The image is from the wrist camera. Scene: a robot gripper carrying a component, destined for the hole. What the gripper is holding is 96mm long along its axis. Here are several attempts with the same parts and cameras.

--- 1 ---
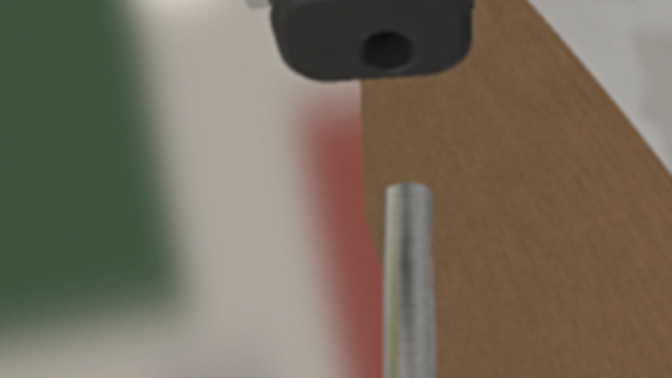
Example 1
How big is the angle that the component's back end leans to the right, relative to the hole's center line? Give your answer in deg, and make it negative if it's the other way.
0

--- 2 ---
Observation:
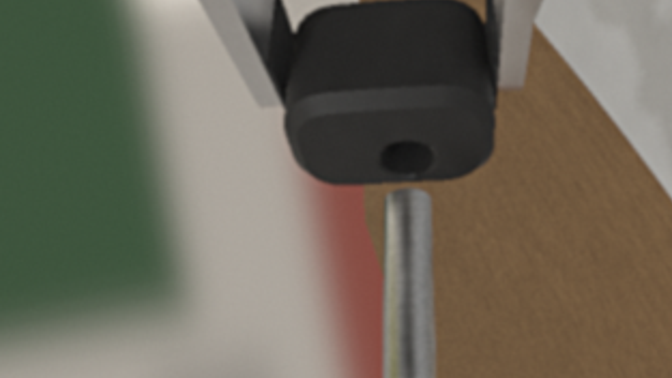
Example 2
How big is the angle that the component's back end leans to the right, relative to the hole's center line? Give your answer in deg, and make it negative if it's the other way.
0

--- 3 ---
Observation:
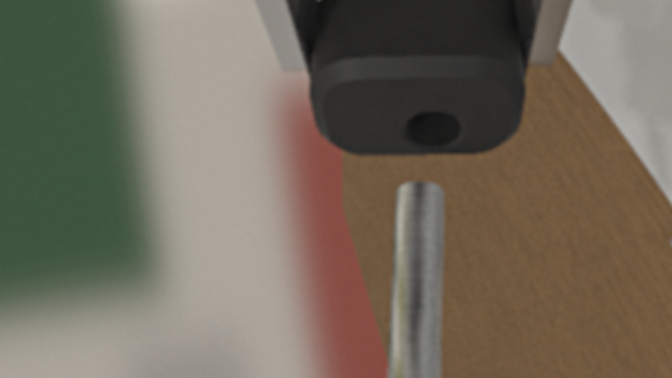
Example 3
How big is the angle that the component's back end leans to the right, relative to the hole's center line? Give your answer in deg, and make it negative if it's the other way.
-2

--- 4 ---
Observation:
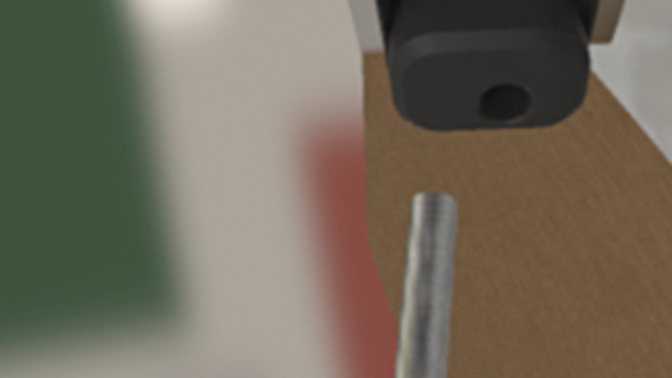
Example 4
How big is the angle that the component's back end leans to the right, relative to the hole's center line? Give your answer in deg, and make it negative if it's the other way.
-5

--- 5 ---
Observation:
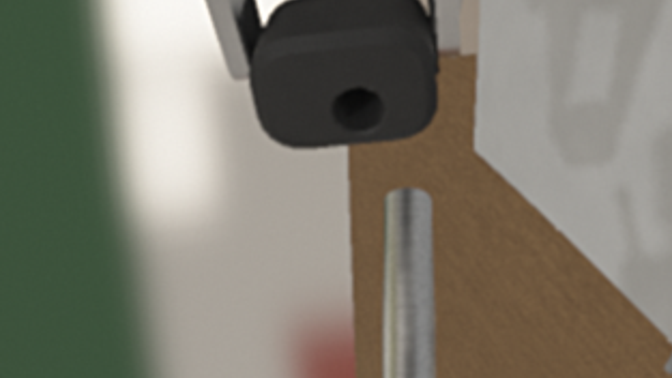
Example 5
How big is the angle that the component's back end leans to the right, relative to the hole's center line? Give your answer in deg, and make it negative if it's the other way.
-1

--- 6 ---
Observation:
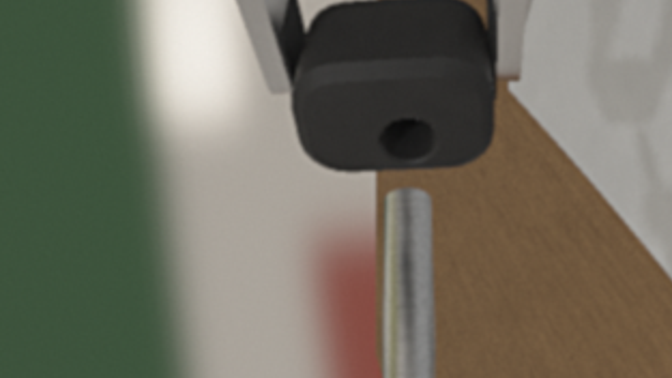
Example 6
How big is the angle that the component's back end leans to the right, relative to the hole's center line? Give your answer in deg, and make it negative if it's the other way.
2
